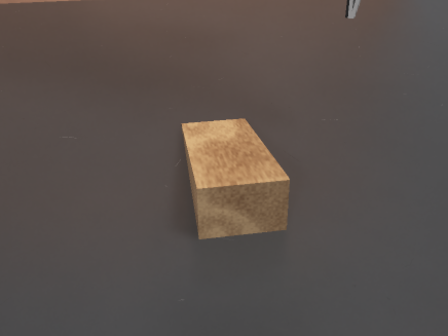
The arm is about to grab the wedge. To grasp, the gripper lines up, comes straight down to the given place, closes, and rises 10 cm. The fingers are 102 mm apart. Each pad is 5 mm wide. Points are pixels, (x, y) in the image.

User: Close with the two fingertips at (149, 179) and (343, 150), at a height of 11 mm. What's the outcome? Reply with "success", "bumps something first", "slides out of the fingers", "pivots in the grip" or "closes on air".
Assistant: success
